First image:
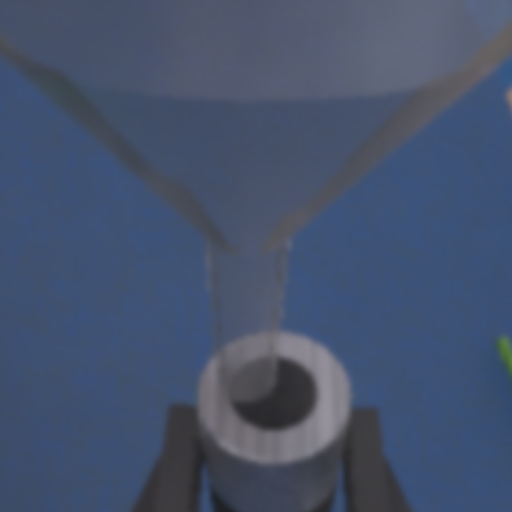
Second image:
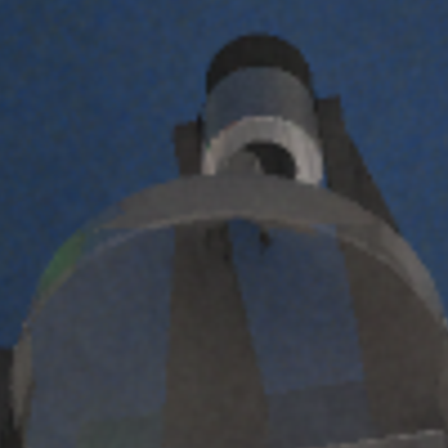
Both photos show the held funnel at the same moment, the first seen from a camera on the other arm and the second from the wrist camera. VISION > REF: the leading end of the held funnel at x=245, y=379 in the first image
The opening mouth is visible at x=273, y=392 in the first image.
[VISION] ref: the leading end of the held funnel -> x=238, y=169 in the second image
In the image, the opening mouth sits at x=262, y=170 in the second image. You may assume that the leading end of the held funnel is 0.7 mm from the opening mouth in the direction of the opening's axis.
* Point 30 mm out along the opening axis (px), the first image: x=275, y=256
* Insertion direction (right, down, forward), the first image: [-0.02, 0.56, 0.83]
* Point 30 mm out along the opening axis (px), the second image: x=265, y=269
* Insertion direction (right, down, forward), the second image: [-0.01, -0.65, 0.76]
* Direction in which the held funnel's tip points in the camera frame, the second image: [-0.01, -0.54, 0.84]
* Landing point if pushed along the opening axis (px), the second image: x=238, y=167
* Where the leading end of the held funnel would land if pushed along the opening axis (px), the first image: x=245, y=382
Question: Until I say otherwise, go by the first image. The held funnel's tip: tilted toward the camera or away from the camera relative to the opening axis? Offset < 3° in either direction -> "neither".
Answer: Toward
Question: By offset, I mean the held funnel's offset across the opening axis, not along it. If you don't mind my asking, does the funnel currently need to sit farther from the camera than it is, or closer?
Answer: closer
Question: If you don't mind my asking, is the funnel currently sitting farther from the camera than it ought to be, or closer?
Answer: farther
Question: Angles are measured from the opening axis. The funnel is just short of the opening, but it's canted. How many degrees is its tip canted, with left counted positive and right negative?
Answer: +1.6°
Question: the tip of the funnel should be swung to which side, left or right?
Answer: right
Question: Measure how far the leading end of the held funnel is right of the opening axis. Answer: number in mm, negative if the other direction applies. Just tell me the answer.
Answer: -4.2
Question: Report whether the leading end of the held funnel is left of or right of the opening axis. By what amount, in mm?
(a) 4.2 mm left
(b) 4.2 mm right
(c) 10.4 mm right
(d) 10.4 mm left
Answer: a
